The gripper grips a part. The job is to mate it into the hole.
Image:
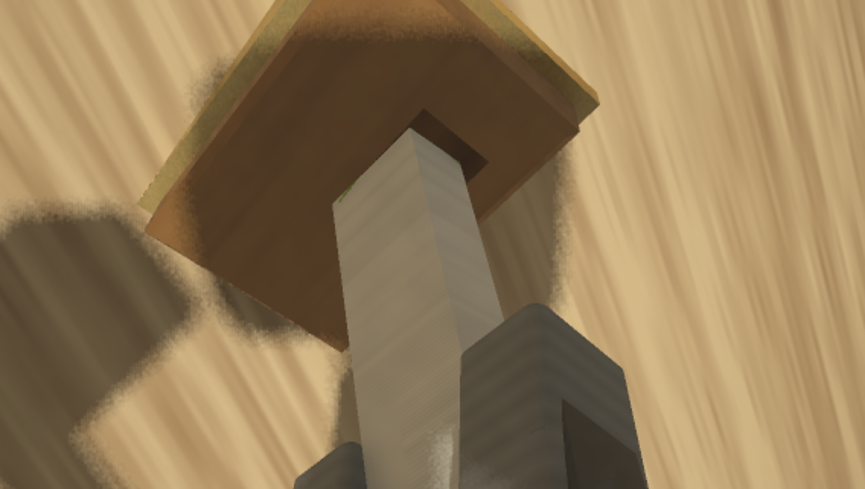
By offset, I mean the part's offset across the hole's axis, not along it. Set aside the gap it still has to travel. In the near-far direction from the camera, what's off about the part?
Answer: It's too near the camera.
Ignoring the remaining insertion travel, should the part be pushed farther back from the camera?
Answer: Yes.
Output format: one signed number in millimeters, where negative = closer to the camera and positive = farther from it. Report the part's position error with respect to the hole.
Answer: -5
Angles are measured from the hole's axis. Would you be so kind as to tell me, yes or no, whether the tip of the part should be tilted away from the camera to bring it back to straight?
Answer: Yes
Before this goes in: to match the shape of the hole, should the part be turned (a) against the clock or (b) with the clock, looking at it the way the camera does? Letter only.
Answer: a
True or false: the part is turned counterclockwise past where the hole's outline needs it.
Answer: False
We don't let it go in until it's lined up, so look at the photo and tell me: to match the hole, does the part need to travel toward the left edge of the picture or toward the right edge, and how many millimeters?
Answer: Toward the right edge, 3 mm
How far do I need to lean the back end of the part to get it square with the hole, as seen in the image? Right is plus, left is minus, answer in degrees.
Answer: -12°
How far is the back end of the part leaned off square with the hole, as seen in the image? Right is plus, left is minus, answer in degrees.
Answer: 12°
